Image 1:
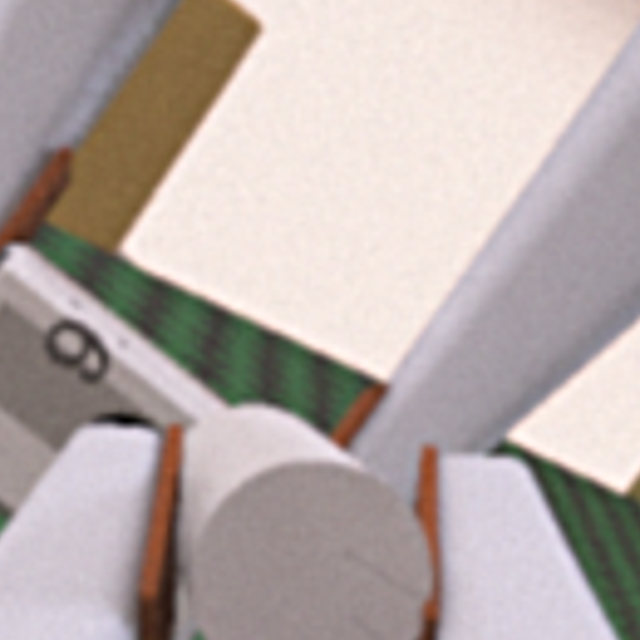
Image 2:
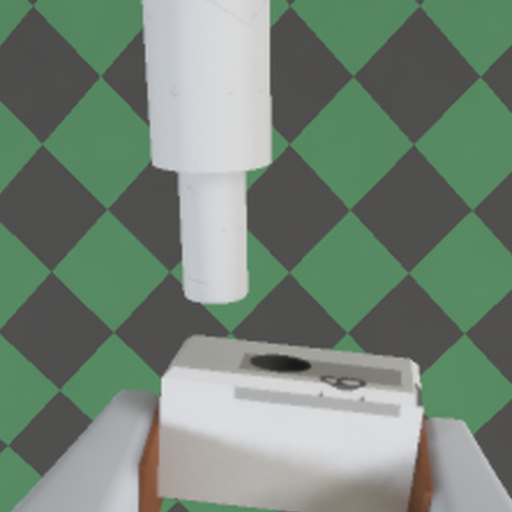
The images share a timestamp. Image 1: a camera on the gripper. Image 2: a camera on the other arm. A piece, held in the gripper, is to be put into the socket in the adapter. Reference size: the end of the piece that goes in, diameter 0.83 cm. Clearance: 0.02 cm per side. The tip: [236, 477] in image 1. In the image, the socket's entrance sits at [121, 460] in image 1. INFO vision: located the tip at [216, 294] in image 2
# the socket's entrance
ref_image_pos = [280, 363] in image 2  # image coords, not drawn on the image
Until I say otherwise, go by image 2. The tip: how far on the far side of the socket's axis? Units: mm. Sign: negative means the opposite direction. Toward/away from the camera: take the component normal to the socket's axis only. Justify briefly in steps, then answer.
Tip at [216, 294], socket at [280, 363]
Gap along the axis ≈ 10.0 mm
Pushed straight in, it lands at [211, 368]
Its miss has a component of 11.4 px towards the camera
Scale that way ≈ 2.1 px/mm
Offset = 11.4 / 2.1 = 5.4 mm
Final answer: -5.4

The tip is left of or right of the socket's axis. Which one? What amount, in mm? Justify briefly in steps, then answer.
Tip at [216, 294], socket at [280, 363]
Gap along the axis ≈ 10.0 mm
Pushed straight in, it lands at [211, 368]
Its miss has a component of 68.6 px left
Scale that way ≈ 7.31 px/mm
Offset = 68.6 / 7.31 = 9.4 mm
Final answer: Left, 9.4 mm

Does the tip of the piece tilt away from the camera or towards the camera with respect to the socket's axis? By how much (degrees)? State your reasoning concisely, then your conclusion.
If it were straight, the piece would be seen about 77° from end-on
It's seen about 74° from end-on
Its back end leans 77 - 74 = 3° towards the camera, so its tip points away from the camera
Final answer: Away, 3°
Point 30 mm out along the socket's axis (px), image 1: [87, 495]
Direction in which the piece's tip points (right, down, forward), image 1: [-0.11, -0.23, 0.97]
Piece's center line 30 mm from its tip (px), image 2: [207, 37]
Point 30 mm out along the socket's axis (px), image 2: [301, 132]
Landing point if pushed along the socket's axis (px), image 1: [239, 467]
